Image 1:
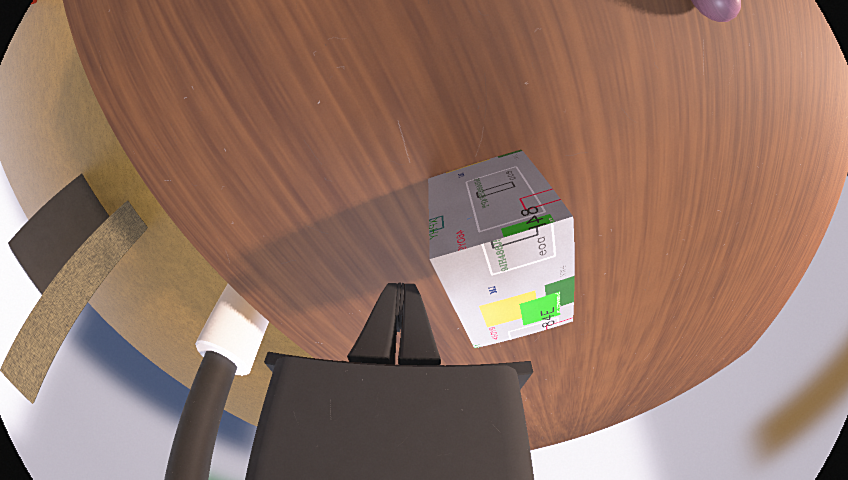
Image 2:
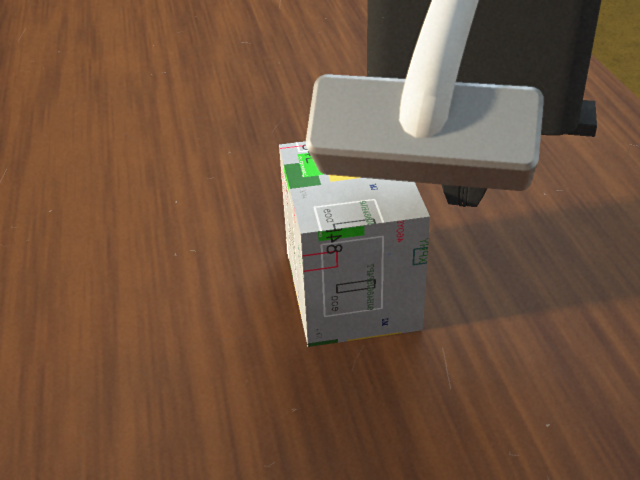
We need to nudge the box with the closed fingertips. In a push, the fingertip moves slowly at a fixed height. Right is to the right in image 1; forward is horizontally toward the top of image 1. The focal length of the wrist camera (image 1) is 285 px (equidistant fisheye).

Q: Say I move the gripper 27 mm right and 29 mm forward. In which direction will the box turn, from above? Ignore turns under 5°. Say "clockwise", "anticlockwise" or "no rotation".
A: clockwise
